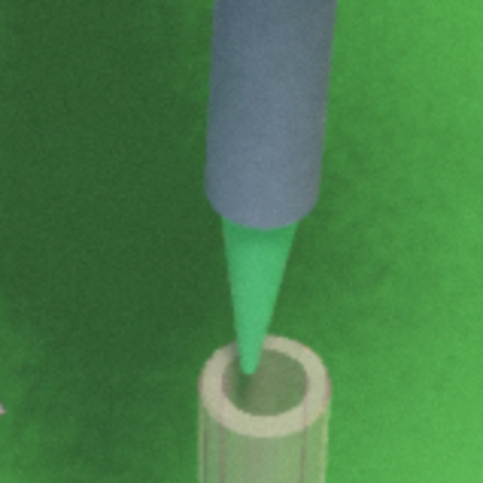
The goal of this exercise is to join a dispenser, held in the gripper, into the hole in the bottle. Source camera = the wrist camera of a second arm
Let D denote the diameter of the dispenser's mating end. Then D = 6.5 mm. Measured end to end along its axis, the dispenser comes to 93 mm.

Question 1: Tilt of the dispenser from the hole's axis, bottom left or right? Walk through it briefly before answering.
Bottom at (248, 367)
30 mm back along its center line: (267, 105)
If it were straight, that would be at (255, 104)
The difference has a component of 11.9 px right
At about 13.51 px/mm, that's 11.9 / 13.51 = 0.9 mm
Its top leans asin(0.9 / 30) = 2° that way, so its bottom points left
Answer: left

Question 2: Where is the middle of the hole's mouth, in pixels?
(265, 382)

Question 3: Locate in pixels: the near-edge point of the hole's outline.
(264, 416)

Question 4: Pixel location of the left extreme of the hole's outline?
(221, 381)

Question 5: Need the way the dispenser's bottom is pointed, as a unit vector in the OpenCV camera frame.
[-0.05, 0.58, 0.81]

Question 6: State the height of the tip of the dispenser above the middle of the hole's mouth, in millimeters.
2.0

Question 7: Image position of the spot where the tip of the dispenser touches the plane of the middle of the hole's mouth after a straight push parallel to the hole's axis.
(248, 382)

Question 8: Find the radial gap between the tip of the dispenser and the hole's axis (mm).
1.4
